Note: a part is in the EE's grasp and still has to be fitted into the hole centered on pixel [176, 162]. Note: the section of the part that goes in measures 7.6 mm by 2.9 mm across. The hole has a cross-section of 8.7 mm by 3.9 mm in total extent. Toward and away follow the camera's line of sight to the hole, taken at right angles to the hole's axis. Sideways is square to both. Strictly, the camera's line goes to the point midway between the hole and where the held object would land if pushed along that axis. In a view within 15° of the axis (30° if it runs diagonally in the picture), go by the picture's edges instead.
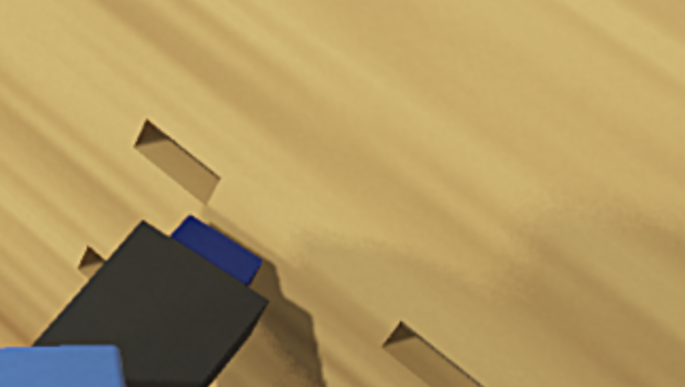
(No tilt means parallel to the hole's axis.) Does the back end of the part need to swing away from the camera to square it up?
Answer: Yes

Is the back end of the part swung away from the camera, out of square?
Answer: No

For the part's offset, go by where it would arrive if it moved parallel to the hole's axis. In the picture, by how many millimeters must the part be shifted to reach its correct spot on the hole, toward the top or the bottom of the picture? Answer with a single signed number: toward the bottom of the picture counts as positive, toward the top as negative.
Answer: -8.3 mm

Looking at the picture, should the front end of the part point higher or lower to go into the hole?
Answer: lower

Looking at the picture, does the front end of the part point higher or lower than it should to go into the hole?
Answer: higher

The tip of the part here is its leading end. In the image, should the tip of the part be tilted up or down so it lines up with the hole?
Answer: down
